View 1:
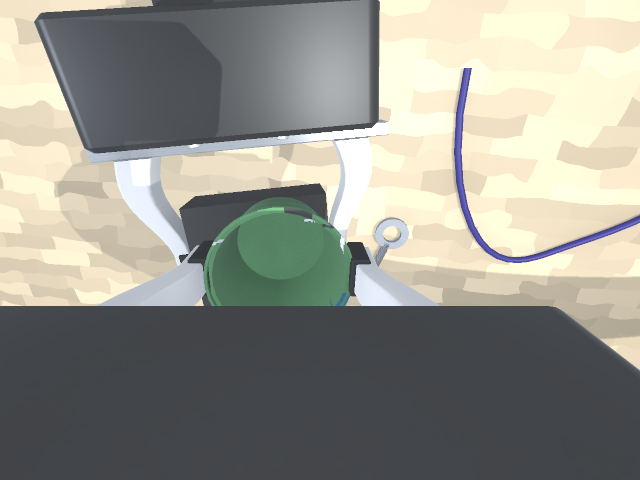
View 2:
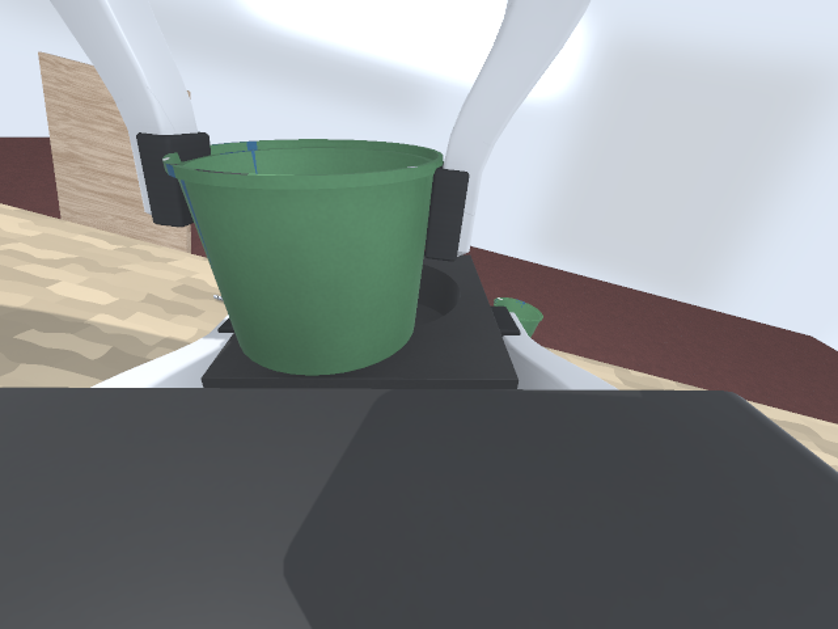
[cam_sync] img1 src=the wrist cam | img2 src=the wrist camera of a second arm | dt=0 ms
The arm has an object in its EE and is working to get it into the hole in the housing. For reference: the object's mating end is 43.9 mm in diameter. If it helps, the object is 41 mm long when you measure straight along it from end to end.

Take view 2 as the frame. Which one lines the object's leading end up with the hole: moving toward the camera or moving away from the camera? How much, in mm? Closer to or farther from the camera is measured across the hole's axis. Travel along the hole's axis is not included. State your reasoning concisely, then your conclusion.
View 2: leading end at (329, 323), hole at (377, 288)
View 1: leading end at (281, 240), hole at (267, 286)
Let g be the gap along the axis, d the offset away from view 2's camera, and s the offset to the right in view 2
s ≈ -13.9 mm
In view 2 it looks -8.8 mm out along the axis: 0.9 g + 0.43 d + 0.03 s = -8.8
In view 1 it looks -22.6 mm out along the axis: 0.48 g + 0.82 d + 0.31 s = -22.6
Solving: g = 1.9 mm, d = -23.4 mm
Answer: 23.4 mm away
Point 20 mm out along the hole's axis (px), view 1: (265, 307)
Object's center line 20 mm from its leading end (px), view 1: (281, 256)
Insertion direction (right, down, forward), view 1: [-0.11, -0.35, 0.93]
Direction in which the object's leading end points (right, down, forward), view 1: [-0.12, -0.35, 0.93]
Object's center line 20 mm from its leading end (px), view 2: (322, 249)
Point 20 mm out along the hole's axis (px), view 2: (375, 226)
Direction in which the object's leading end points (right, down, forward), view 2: [-0.02, 0.88, 0.48]
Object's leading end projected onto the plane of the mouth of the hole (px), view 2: (330, 328)
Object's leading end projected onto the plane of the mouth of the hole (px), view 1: (281, 239)
